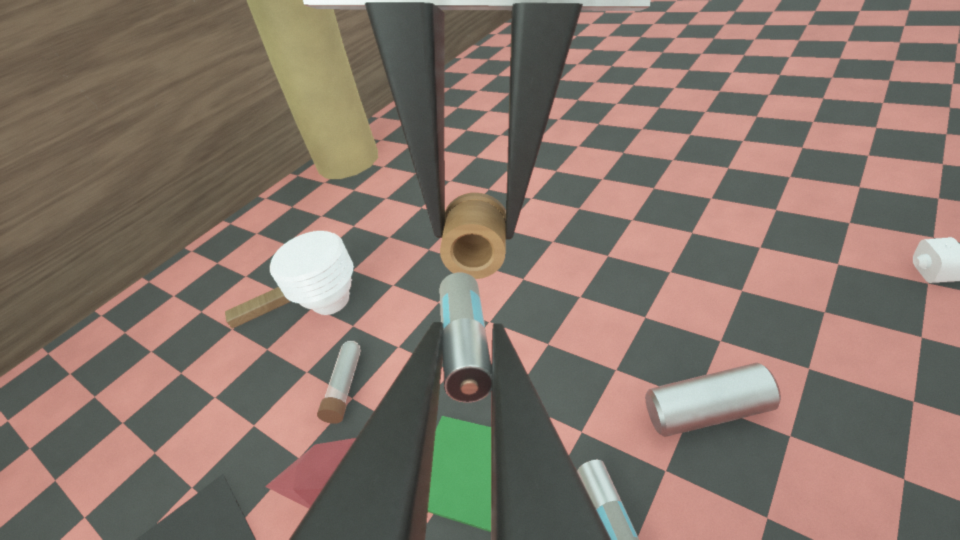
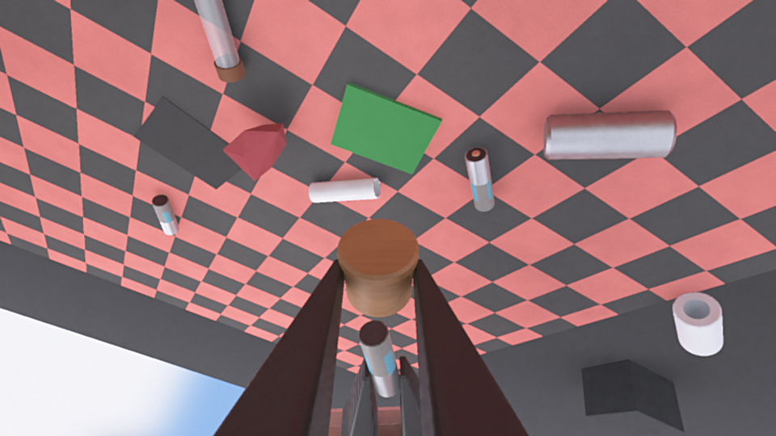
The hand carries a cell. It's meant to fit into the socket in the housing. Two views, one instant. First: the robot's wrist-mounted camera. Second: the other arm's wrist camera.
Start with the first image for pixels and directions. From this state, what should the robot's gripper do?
Tilt the cell's back end 7.5° left and 4.1° away from the camera, pivoting on its tip. Move the cell 3.5 mm right and 3.0 mm away from the camera. Then push it straight in.
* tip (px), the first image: (459, 288)
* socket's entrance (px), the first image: (472, 252)
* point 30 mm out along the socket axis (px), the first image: (467, 296)
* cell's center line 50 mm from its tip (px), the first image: (469, 385)
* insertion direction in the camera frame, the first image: [0.05, -0.56, 0.82]
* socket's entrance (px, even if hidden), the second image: (379, 288)
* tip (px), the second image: (373, 332)
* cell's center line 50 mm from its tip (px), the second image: (388, 384)
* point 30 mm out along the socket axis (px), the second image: (380, 326)
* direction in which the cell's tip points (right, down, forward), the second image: [-0.14, -0.74, -0.66]
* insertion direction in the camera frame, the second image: [0.00, -0.71, -0.70]
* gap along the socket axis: 29.9 mm
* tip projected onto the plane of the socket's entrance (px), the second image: (371, 295)
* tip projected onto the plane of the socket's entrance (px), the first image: (464, 245)

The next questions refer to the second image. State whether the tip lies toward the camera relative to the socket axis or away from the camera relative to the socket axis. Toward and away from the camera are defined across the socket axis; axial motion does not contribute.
toward

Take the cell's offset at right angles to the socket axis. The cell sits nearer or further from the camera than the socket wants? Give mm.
Nearer, 3.2 mm.

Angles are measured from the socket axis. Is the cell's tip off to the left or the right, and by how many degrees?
The left, 7.8°

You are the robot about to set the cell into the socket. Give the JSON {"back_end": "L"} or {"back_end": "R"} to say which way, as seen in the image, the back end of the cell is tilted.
{"back_end": "R"}
